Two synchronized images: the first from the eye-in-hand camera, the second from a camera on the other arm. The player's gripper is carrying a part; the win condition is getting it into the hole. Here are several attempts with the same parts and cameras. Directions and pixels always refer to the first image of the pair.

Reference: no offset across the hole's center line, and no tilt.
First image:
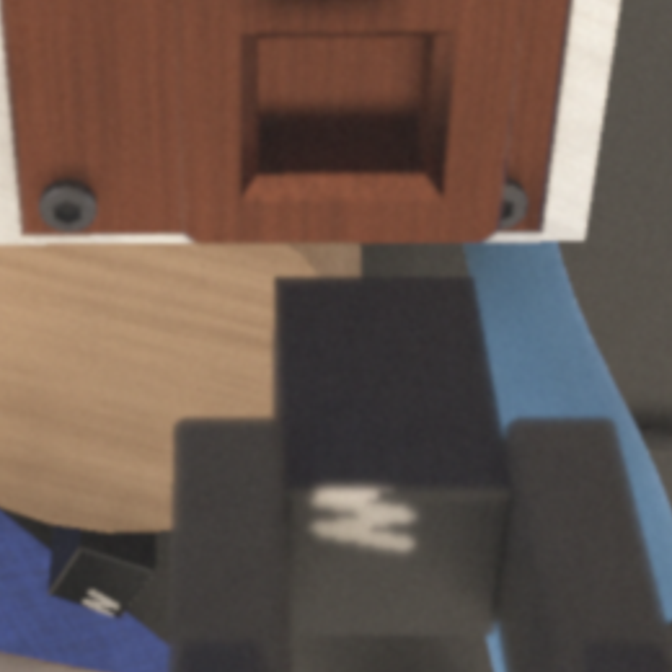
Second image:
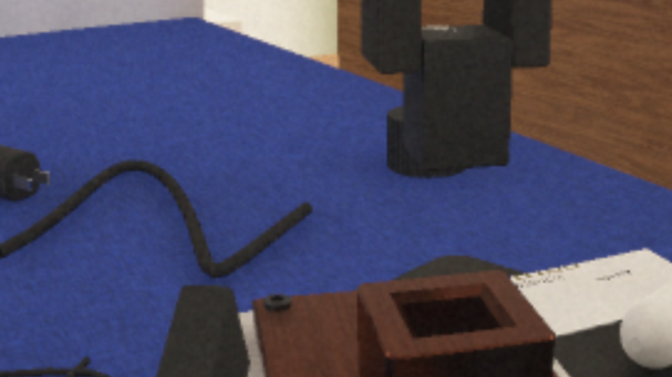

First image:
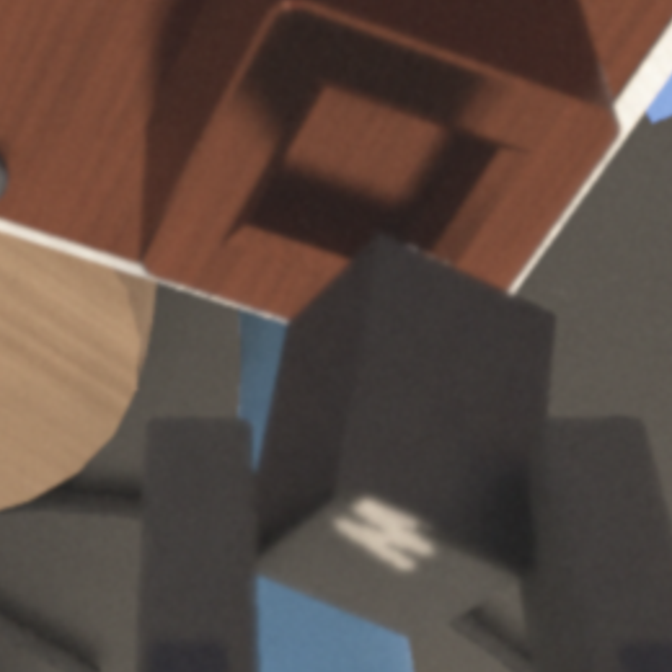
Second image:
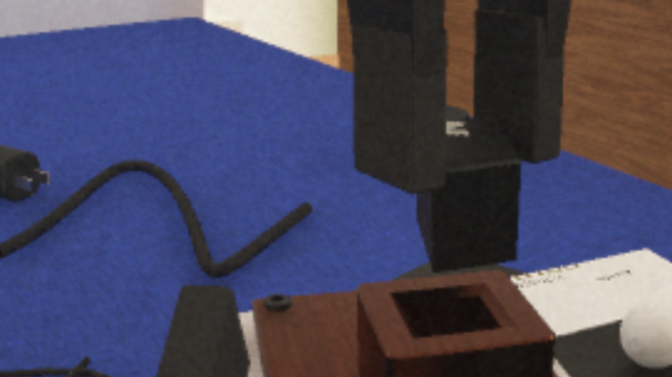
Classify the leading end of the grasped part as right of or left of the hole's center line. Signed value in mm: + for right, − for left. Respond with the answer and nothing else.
+2
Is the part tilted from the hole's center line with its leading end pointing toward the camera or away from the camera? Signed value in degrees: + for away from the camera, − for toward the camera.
-11
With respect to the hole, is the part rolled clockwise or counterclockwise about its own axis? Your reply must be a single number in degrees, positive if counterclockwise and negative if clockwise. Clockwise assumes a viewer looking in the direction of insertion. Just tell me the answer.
-3

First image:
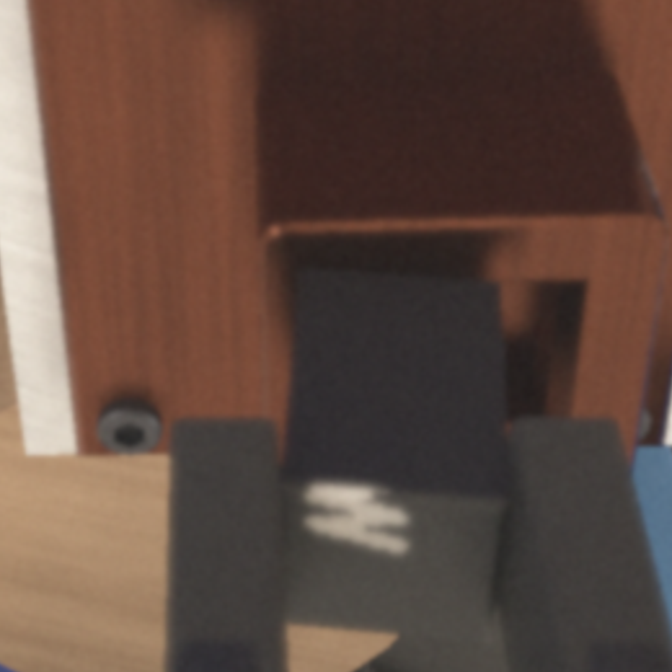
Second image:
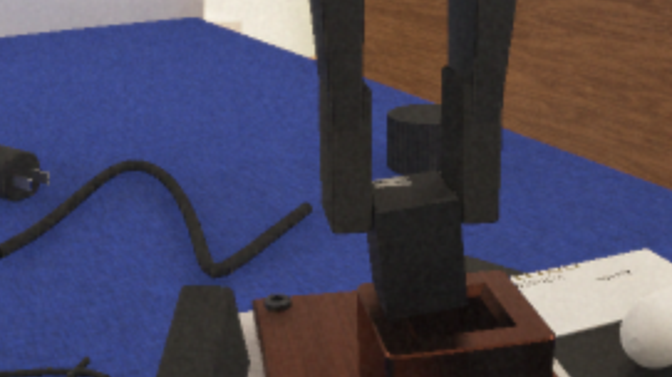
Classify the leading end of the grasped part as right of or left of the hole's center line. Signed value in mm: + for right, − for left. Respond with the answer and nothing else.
-4
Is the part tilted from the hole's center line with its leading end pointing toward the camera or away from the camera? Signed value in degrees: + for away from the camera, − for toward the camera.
0
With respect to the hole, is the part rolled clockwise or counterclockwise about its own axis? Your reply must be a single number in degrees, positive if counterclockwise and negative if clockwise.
-1

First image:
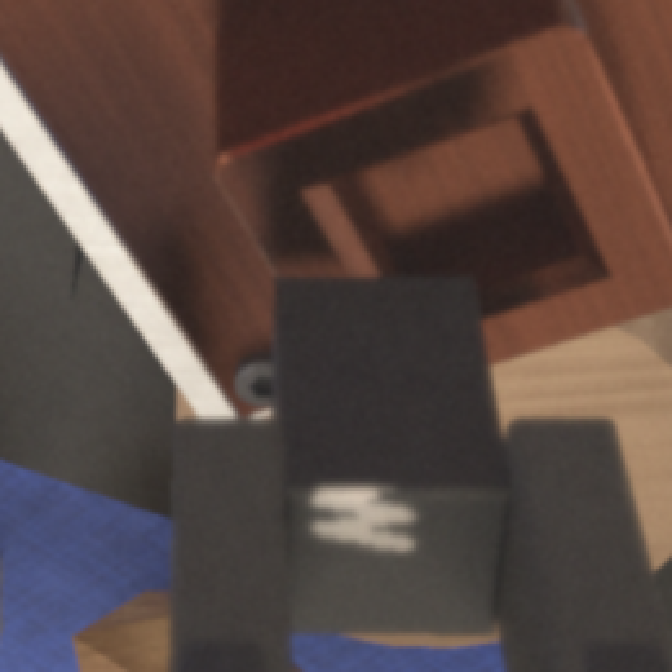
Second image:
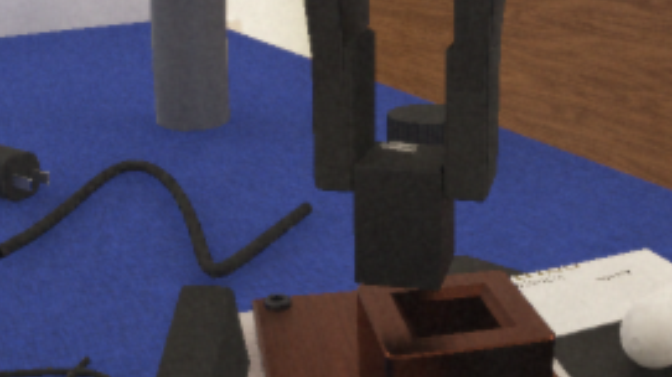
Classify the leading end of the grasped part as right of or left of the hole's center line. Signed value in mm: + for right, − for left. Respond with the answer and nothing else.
-8
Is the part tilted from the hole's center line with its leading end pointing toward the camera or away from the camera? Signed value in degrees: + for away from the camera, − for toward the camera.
0
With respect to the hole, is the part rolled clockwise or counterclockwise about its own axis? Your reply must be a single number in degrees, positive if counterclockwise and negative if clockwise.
-25

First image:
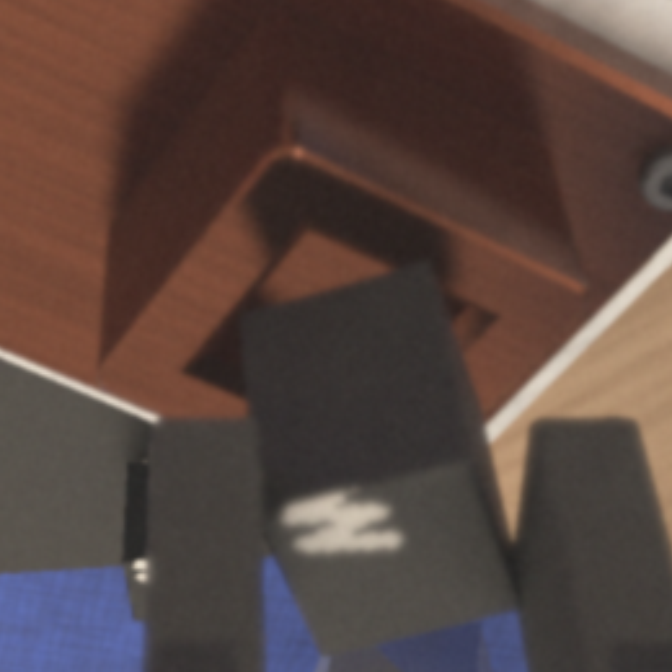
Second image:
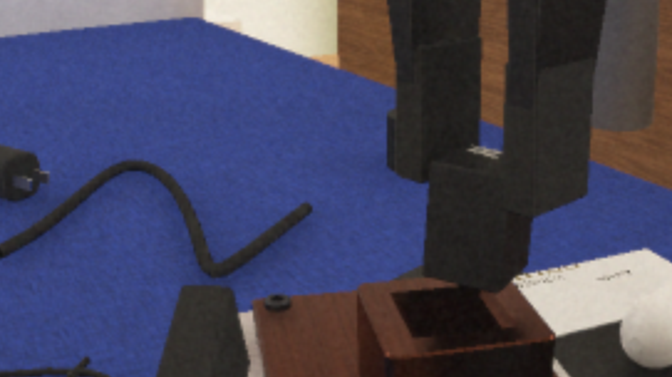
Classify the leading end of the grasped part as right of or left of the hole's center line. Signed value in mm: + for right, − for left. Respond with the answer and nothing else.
+2
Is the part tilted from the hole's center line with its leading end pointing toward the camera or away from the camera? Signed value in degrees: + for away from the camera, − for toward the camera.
+3
